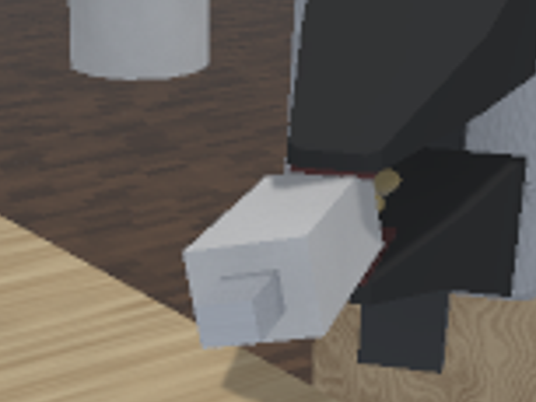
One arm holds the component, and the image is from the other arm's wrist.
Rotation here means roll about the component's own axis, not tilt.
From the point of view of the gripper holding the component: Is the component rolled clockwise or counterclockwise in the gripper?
clockwise
